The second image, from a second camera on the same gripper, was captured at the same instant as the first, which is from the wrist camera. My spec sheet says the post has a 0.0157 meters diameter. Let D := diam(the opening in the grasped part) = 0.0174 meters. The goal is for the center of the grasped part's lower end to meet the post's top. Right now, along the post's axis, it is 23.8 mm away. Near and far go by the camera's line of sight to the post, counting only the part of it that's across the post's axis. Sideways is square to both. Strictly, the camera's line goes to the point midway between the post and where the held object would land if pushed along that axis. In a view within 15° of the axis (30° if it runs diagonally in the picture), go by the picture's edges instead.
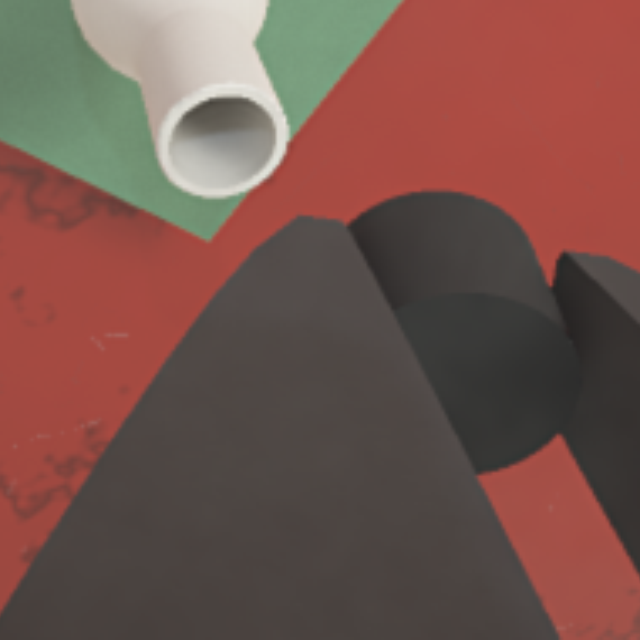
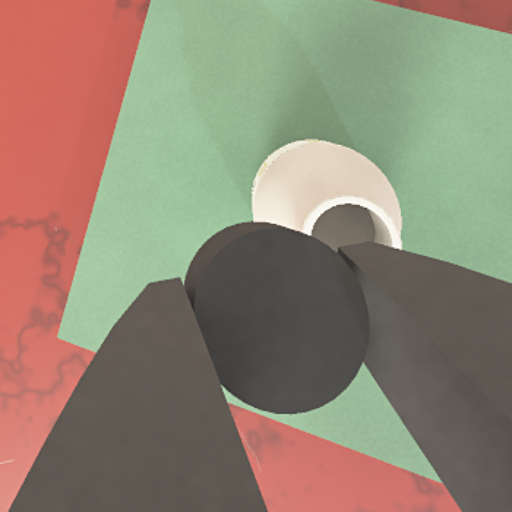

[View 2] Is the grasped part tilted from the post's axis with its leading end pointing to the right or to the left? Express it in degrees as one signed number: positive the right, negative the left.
-10

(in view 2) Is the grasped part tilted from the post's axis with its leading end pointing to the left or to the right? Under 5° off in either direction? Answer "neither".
left

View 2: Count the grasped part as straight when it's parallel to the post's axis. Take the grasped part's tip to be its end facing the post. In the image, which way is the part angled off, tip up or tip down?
Tip down

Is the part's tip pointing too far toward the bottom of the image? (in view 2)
Yes

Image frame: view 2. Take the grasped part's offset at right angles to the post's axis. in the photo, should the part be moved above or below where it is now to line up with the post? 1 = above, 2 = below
1

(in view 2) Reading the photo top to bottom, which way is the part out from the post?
Toward the bottom
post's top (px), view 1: [223, 142]
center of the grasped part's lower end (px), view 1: [428, 276]
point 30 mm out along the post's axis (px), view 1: [287, 335]
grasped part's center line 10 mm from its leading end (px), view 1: [450, 354]
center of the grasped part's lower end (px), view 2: [259, 300]
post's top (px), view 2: [351, 243]
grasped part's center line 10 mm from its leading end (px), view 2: [274, 313]
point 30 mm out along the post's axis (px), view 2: [382, 279]
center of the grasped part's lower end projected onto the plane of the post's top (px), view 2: [256, 268]
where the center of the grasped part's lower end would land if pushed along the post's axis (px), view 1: [354, 136]

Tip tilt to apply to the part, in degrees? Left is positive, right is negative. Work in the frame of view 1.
+10°

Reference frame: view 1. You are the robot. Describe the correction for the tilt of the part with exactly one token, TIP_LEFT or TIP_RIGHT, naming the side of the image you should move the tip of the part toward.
TIP_LEFT
